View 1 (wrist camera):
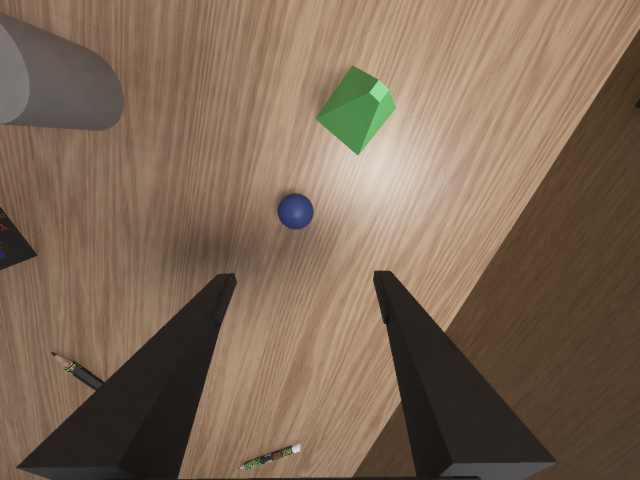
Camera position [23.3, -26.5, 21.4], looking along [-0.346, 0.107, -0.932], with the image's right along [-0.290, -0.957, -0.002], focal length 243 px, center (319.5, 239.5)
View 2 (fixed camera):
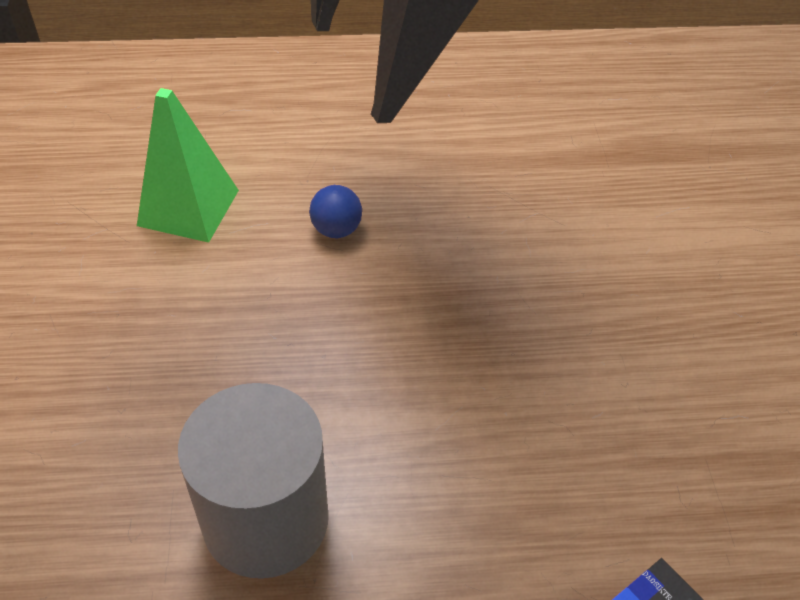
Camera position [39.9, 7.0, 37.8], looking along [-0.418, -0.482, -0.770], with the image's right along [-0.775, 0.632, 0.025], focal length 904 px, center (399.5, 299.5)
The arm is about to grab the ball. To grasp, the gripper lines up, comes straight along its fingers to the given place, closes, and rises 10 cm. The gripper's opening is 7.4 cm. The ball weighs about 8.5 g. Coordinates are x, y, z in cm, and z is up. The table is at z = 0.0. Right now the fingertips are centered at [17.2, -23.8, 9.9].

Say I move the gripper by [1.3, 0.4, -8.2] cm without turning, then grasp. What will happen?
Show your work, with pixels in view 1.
Open fingertips: [256, 215] and [345, 213]
Their height above the table: 1.6 cm
Way in: clear.
The fingers overlap it by 1.3 cm from their tips.
Width at the pads: 2.9 cm
Once gripped, the pads press on it about 10° from head-on.
Weight: about 8.5 g
Center of mass: [295, 211]
The pads can hold that.
Answer: It's held firmly, and lifts cleanly.
